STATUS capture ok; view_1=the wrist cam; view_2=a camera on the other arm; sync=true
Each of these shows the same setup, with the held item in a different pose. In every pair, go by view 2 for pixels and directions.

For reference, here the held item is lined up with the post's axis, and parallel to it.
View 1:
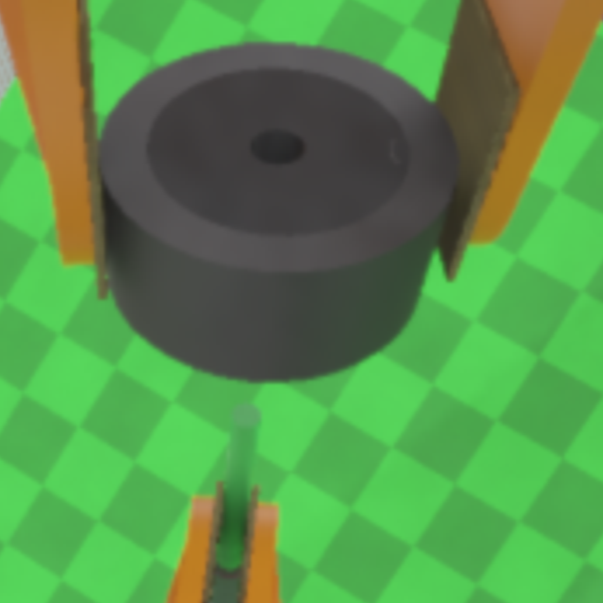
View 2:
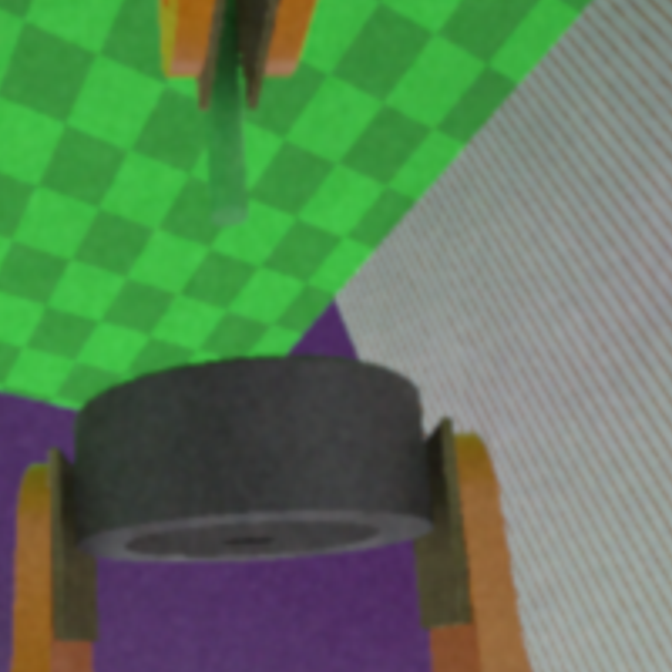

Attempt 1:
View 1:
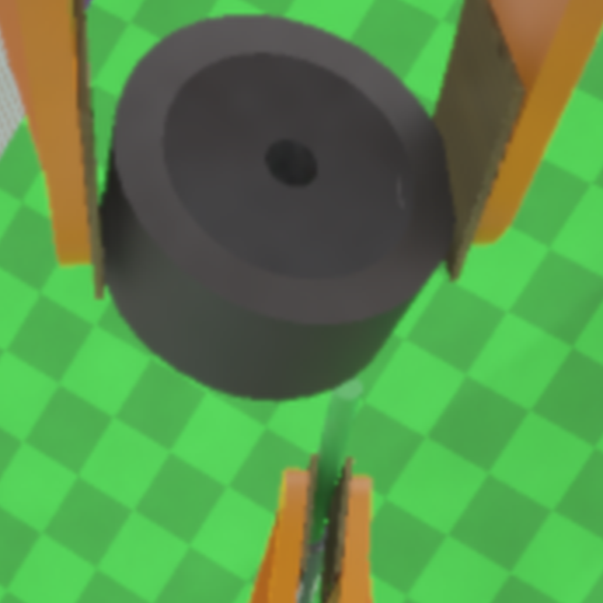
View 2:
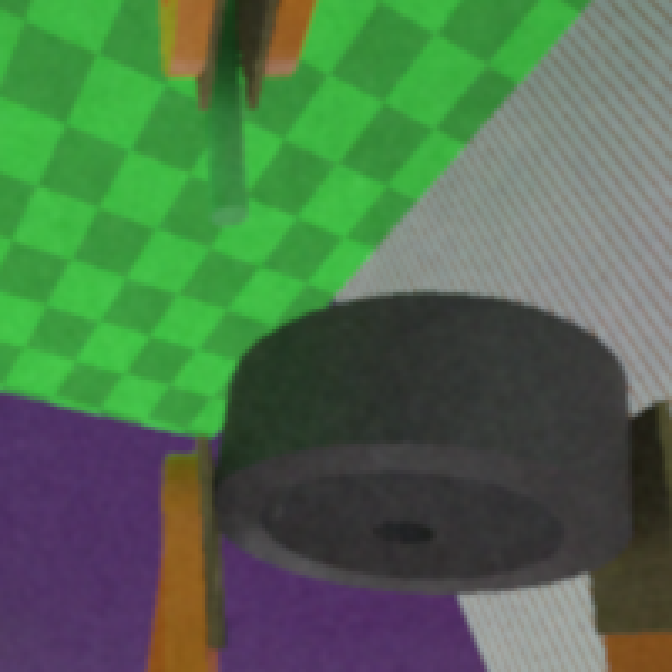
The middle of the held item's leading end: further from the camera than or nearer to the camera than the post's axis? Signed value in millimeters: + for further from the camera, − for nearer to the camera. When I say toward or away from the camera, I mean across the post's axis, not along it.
-3.5
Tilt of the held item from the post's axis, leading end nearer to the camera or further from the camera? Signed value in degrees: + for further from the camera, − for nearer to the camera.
14

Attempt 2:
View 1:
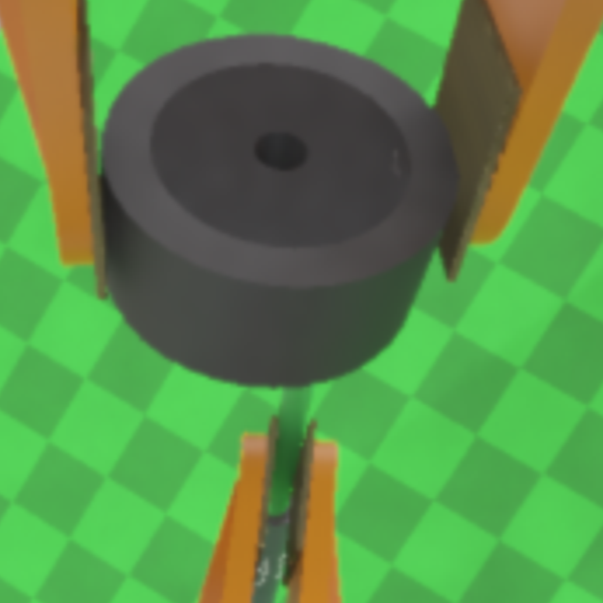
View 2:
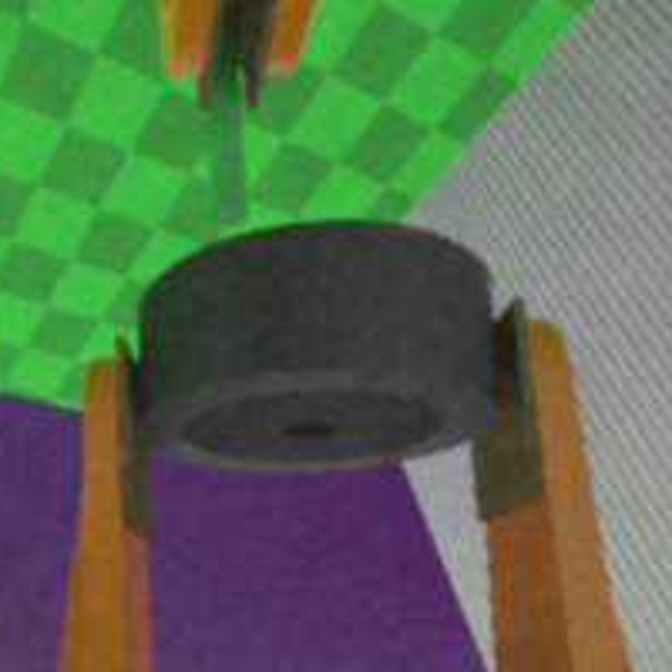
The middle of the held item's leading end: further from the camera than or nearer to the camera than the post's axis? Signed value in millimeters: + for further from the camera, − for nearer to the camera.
-0.1
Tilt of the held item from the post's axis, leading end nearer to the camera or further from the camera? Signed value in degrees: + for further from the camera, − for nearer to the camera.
2
